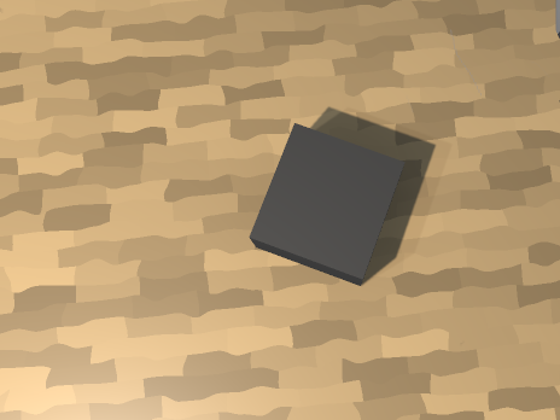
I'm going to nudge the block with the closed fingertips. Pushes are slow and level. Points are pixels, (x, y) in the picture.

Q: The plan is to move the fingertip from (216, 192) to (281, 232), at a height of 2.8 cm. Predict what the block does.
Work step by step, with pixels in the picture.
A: In the picture, it goes mostly right.
The center of mass is at (328, 206). Projected to the push's height, it's at (328, 201).
The push's line passes below the center of mass.
Pushing right, below the center of mass, turns it counterclockwise.
Answer: It slides, and turns counterclockwise by about 25° (seen from above).
